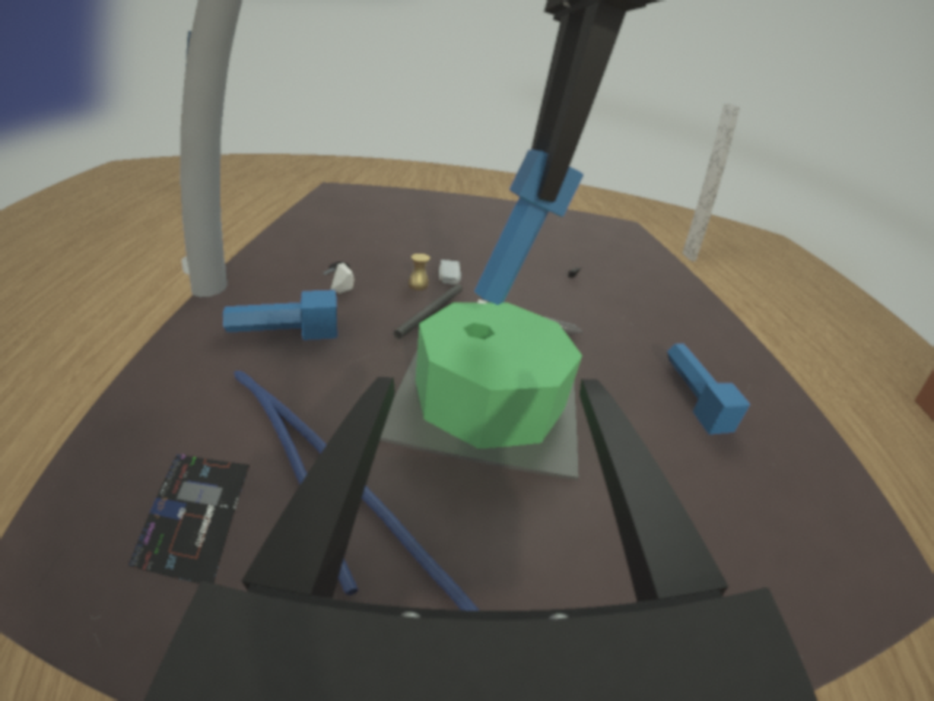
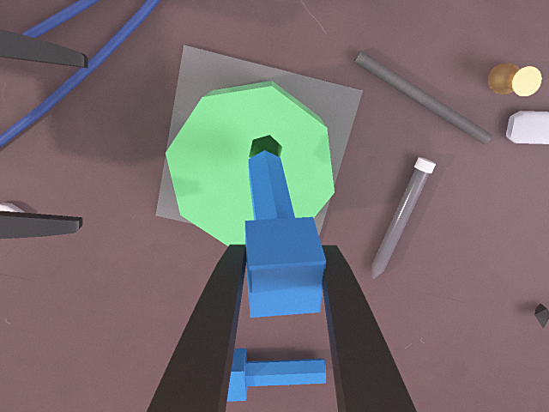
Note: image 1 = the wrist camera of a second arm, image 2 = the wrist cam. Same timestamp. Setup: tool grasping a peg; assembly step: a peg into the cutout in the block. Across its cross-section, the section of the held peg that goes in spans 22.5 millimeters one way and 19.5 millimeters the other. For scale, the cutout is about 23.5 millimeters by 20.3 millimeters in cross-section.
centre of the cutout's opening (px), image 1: [479, 330]
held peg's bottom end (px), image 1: [488, 297]
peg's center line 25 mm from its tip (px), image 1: [504, 265]
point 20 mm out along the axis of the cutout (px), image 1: [483, 306]
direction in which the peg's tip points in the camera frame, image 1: [-0.41, 0.84, 0.36]
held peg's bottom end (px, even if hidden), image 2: [264, 165]
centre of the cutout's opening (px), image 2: [265, 151]
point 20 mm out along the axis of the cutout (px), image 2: [265, 158]
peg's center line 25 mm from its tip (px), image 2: [268, 189]
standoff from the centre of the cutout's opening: 26.9 mm
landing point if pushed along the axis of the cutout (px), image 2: [265, 155]
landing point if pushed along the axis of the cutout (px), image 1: [482, 331]
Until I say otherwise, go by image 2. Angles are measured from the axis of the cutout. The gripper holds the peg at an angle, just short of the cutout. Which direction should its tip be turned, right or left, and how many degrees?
Right, 6 degrees
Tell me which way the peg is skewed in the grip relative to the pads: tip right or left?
left
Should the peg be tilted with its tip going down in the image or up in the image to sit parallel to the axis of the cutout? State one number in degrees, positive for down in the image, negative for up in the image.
17
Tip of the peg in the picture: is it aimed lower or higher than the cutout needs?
higher
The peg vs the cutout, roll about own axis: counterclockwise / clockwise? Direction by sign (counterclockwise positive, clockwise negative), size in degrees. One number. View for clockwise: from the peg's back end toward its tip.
14
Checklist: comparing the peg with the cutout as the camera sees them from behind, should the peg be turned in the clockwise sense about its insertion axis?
Yes
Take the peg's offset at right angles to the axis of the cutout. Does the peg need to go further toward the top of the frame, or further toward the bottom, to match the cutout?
Further toward the top
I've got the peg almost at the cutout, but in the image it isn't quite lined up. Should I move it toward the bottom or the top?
top
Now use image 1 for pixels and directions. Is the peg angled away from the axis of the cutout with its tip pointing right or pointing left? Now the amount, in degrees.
left, 16°
